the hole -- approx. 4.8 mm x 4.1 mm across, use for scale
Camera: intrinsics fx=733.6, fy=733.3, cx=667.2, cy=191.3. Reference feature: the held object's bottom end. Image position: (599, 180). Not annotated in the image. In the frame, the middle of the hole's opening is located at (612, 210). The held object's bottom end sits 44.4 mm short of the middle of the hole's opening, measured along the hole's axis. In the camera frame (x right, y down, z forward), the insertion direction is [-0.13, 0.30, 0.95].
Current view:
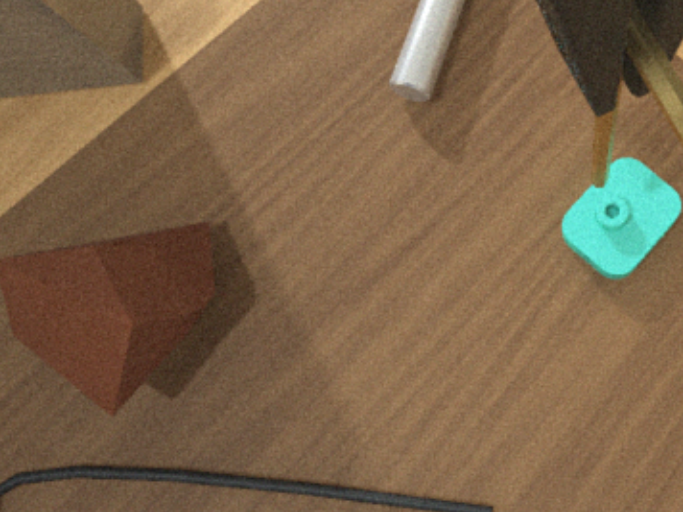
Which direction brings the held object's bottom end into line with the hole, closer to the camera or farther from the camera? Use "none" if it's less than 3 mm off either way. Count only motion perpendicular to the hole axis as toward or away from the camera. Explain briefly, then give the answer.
Tip at (599, 180), hole at (612, 210)
Gap along the axis ≈ 44.4 mm
Pushed straight in, it lands at (592, 228)
Its miss has a component of 21.1 px closer to the camera
Scale that way ≈ 3.31 px/mm
Offset = 21.1 / 3.31 = 6.4 mm
Final answer: farther

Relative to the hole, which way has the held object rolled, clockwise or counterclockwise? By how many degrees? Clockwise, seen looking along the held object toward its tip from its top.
Hard to tell from this view: probably between 32 degrees clockwise and 2 degrees counterclockwise. I'd look again from closer, or from another side.

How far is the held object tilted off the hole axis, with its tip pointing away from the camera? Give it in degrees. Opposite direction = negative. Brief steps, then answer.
If it were straight, the held object would be seen about 18° from end-on
It's seen about 16° from end-on
Its top leans 18 - 16 = 2° closer to the camera, so its tip points farther from the camera
Final answer: 2
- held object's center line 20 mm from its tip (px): (602, 154)
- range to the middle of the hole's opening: 21.5 cm
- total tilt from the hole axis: 3 degrees
